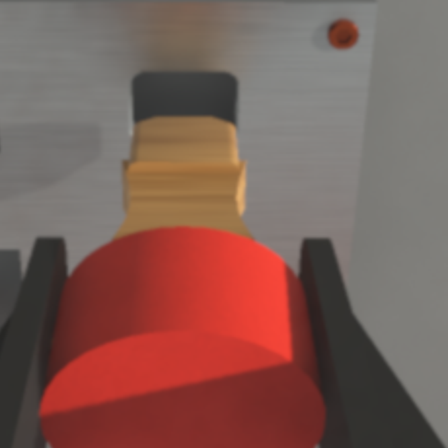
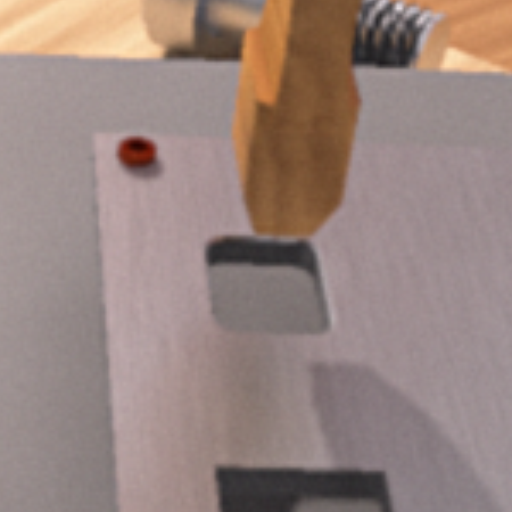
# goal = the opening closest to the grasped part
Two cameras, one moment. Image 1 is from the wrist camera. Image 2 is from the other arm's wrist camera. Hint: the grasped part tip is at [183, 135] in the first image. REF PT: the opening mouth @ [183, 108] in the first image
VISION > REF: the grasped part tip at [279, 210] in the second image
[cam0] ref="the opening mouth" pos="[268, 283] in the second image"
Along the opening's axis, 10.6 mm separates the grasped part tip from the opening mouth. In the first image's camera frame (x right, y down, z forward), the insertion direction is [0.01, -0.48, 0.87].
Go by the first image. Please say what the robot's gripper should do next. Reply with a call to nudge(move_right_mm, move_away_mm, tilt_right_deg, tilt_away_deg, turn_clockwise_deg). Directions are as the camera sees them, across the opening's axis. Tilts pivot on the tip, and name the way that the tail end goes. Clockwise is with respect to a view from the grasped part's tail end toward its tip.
nudge(0.0, 0.0, 0, 0, 0)
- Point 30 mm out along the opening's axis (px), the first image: [183, 195]
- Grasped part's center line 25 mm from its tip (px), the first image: [183, 215]
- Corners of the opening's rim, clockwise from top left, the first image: [130, 72], [238, 73], [235, 142], [131, 142]
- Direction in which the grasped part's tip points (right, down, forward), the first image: [0.01, -0.48, 0.87]
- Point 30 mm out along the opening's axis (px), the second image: [302, 65]
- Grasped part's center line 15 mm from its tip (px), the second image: [296, 100]
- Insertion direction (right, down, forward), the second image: [-0.06, 0.75, 0.66]
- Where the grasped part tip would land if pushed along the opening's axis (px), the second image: [268, 283]
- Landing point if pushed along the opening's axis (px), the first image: [183, 108]
